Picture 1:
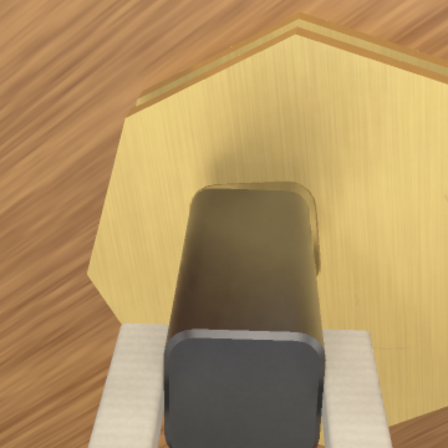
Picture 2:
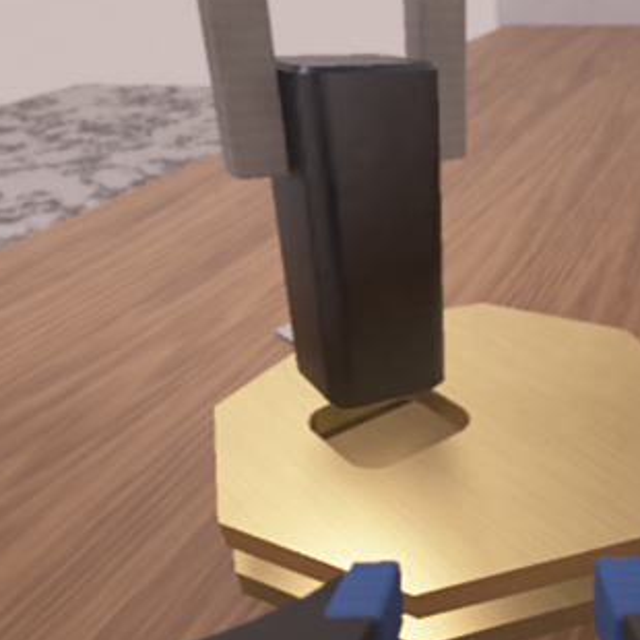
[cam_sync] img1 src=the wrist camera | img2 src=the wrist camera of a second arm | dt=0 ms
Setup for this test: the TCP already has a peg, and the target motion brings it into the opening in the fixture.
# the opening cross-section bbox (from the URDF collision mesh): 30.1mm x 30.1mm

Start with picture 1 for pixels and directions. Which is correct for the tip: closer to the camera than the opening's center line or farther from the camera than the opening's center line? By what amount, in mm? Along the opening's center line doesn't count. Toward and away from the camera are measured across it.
closer, 4.4 mm
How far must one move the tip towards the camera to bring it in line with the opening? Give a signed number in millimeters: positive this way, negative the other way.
-4.4
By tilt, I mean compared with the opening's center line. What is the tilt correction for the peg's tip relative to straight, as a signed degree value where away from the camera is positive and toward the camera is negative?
-3.1°
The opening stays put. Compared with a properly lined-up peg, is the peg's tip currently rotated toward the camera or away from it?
The tip is rotated 3.1° away from the camera.
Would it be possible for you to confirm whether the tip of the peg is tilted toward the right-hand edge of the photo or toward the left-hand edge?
It is tilted toward the left-hand edge.
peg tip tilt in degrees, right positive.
-4.6
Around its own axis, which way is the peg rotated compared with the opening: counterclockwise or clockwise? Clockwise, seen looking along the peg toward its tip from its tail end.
clockwise
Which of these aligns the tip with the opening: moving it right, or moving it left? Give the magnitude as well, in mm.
right, 1.6 mm
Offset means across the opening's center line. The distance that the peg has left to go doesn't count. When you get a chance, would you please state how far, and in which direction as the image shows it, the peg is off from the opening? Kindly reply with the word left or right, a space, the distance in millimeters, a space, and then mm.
left 1.6 mm
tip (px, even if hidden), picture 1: (248, 241)
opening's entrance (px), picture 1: (255, 240)
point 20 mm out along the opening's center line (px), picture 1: (247, 281)
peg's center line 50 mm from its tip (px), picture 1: (244, 362)
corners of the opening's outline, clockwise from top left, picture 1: (187, 187), (312, 181), (321, 290), (203, 294)
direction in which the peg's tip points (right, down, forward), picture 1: [-0.01, -0.42, 0.91]
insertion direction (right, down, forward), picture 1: [0.08, -0.46, 0.89]
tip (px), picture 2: (370, 376)
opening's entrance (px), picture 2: (388, 419)
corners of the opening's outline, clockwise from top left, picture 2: (297, 417), (405, 372), (481, 420), (368, 476)
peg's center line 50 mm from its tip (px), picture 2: (351, 133)
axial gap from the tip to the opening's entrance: 9.4 mm
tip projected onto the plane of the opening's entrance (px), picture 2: (376, 411)
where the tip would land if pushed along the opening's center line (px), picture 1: (252, 223)
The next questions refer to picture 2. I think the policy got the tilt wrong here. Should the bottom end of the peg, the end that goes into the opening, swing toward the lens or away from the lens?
away
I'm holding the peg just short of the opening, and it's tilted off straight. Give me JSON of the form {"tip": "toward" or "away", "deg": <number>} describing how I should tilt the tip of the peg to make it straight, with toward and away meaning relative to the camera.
{"tip": "away", "deg": 4.0}
